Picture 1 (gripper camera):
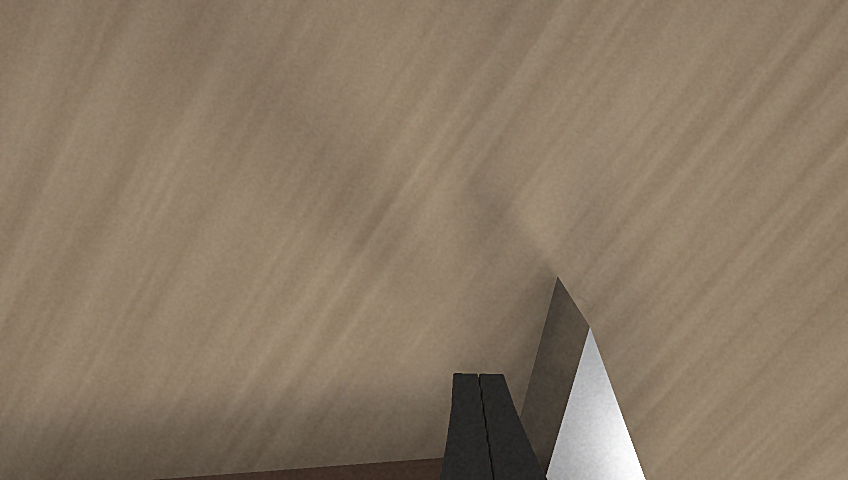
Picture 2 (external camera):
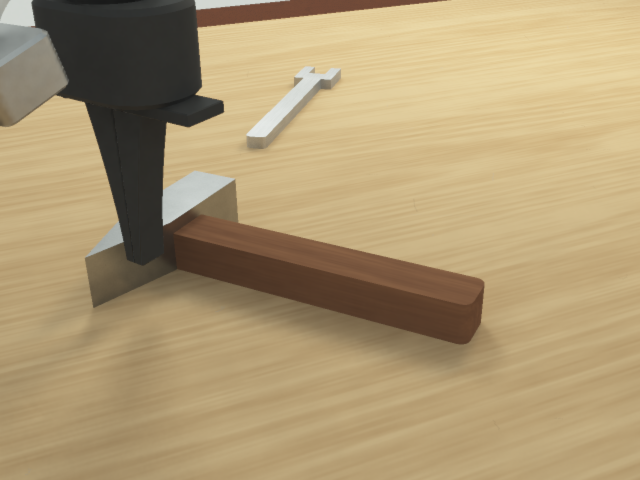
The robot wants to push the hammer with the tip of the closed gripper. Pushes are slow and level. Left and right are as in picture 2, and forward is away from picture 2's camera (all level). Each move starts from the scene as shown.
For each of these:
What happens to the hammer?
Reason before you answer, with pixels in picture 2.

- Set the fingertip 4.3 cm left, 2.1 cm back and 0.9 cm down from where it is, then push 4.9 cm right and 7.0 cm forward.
Center of mass: (183, 231)
Path: (54, 295) to (174, 230)
The line of the push goes through the center of mass.
That leaves almost no lever to turn it.
Answer: It slides along with almost no turn.

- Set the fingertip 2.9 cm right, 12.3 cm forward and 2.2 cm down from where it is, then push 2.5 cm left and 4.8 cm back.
Center of mass: (183, 231)
Path: (229, 196) to (181, 229)
Looking along the push, its line passes 1.4 cm right of the center of mass.
Pushing on the right turns it counterclockwise.
Answer: It slides, and turns counterclockwise by about 10° (seen from above).

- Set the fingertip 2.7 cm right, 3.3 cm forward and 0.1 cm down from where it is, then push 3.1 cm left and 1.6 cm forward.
Center of mass: (183, 231)
Path: (206, 231) to (155, 219)
Looking along the push, its line passes 1.1 cm left of the center of mass.
Pushing on the left turns it clockwise.
Answer: It slides, and turns clockwise by about 10° (seen from above).

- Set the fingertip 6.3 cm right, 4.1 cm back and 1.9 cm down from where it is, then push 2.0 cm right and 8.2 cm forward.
Center of mass: (183, 231)
Path: (264, 331) to (307, 250)
Looking along the push, its line passes 7.3 cm right of the center of mass.
Pushing on the right turns it counterclockwise.
Answer: It slides, and turns counterclockwise by about 30° (seen from above).

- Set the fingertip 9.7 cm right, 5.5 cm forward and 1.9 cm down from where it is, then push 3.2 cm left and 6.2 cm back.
Center of mass: (183, 231)
Path: (332, 238) to (273, 294)
Looking along the push, its line passes 7.7 cm left of the center of mass.
Pushing on the left turns it clockwise.
Answer: It slides, and turns clockwise by about 30° (seen from above).

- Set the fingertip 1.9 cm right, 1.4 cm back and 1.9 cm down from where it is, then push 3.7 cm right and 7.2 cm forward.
Center of mass: (183, 231)
Path: (182, 304) to (263, 238)
Looking along the push, its line passes 3.9 cm right of the center of mass.
Pushing on the right turns it counterclockwise.
Answer: It slides, and turns counterclockwise by about 45° (seen from above).

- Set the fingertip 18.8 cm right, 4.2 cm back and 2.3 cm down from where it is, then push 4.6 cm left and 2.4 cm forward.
Center of mass: (183, 231)
Path: (522, 337) to (421, 311)
Looking along the push, its line passes 0.2 cm left of the center of mass.
That leaves almost no lever to turn it.
Answer: It slides along with almost no turn.
